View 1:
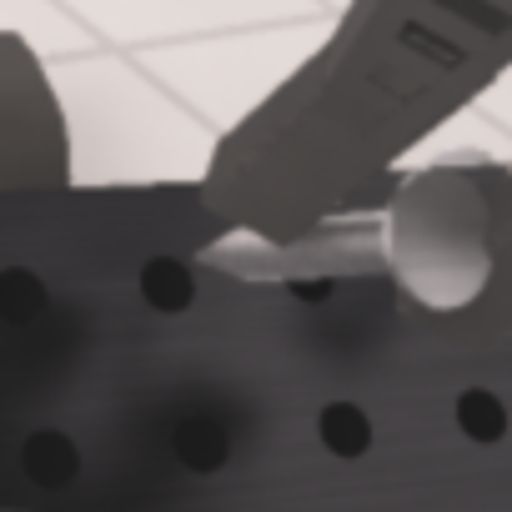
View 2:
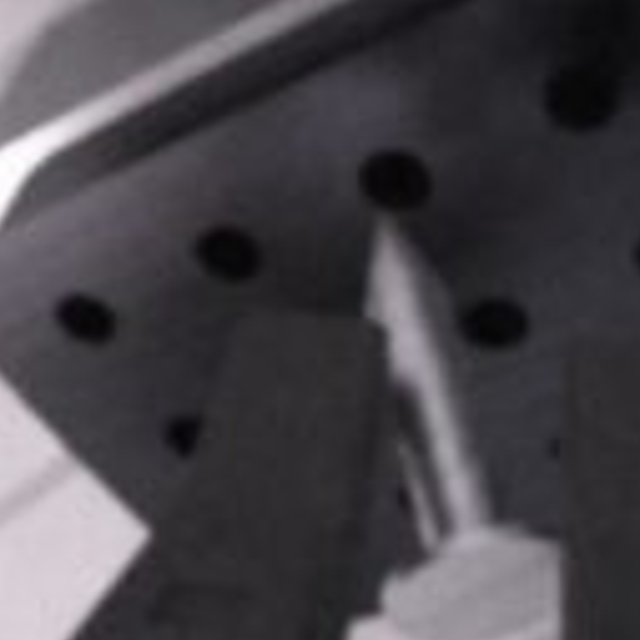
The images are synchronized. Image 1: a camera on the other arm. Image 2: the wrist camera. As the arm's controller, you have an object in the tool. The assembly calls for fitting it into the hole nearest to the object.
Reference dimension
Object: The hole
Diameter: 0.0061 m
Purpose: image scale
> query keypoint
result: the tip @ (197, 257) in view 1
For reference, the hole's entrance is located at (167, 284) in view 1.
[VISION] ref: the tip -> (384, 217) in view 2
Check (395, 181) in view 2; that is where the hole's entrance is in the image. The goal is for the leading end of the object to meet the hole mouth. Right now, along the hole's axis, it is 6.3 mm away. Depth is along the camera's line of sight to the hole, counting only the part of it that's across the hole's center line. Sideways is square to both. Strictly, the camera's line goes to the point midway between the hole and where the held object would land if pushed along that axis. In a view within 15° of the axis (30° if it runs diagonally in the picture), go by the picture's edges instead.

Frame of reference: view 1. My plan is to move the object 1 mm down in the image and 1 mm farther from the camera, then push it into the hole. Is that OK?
No. That move goes the wrong way. Tilt the object's rear end 18 degrees up in the image and 2 degrees closer to the camera, pivoting on its tip. Shift the object 1 mm down in the image and 1 mm closer to the camera. Then guide it straight in.
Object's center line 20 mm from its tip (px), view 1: (338, 245)
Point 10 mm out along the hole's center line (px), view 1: (213, 254)
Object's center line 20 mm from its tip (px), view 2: (439, 427)
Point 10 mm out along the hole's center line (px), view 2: (380, 257)
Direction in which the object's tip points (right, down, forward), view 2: [-0.27, -0.65, 0.71]
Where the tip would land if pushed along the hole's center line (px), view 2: (393, 171)
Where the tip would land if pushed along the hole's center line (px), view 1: (169, 276)

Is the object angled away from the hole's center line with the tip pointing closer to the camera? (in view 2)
Yes
